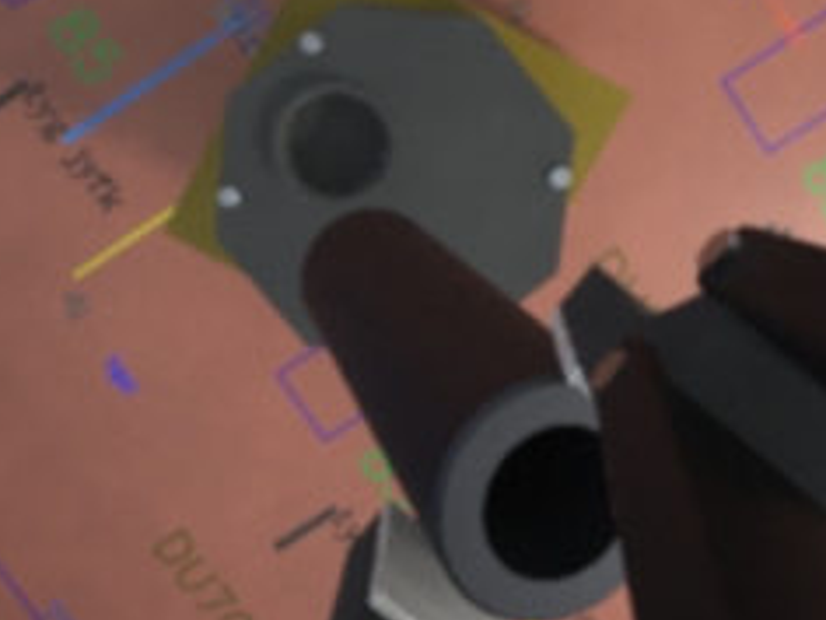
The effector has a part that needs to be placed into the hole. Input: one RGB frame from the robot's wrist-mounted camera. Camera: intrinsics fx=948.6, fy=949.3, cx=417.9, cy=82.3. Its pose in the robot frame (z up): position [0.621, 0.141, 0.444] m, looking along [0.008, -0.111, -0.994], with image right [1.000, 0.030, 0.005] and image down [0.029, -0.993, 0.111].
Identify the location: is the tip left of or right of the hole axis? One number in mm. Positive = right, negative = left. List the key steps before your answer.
Tip at (370,277), hole at (334,145)
Gap along the axis ≈ 92.7 mm
Pushed straight in, it lands at (383,187)
Its miss has a component of 48.3 px right
Scale that way ≈ 3.08 px/mm
Offset = 48.3 / 3.08 = 15.7 mm
=> 15.7
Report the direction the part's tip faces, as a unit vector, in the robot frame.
[-0.27, -0.04, -0.96]
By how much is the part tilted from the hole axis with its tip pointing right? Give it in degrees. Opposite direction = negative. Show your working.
Tip at (370,277)
50 mm back along its center line: (433,352)
If it were straight, that would be at (357,366)
The difference has a component of 75.7 px right
At about 5.66 px/mm, that's 75.7 / 5.66 = 13.4 mm
Its tail end leans asin(13.4 / 50) = 16° that way, so its tip points left
=> -16
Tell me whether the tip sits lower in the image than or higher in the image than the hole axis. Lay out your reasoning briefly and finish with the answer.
Tip at (370,277), hole at (334,145)
Gap along the axis ≈ 92.7 mm
Pushed straight in, it lands at (383,187)
Its miss has a component of 42.5 px down in the image
Scale that way ≈ 3.04 px/mm
Offset = 42.5 / 3.04 = 14.0 mm
=> Lower
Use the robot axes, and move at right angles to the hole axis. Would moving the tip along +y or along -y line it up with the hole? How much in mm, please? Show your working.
Move right ≈ -15.7 mm, along [1.00, 0.03, 0.00]
Move down in the image ≈ -14.0 mm, along [0.03, -1.00, 0.00]
y: -15.7 × 0.03 + -14.0 × -1.0 = 13.5 mm
=> +y, 13.5 mm
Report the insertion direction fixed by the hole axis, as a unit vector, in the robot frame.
[0.00, 0.00, -1.00]
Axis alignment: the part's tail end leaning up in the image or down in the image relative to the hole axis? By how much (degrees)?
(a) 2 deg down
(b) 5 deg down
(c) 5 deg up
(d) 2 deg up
d
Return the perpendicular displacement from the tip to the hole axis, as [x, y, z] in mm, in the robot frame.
[-16.1, 13.5, 0.0]
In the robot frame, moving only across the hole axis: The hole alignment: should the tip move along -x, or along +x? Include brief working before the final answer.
Move right ≈ -15.7 mm, along [1.00, 0.03, 0.00]
Move down in the image ≈ -14.0 mm, along [0.03, -1.00, 0.00]
x: -15.7 × 1.0 + -14.0 × 0.03 = -16.1 mm
=> -x
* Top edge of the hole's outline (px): (334,94)
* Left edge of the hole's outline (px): (283,145)
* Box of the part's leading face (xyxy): [300, 207, 437, 346]
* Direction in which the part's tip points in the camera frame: [-0.27, -0.07, 0.96]
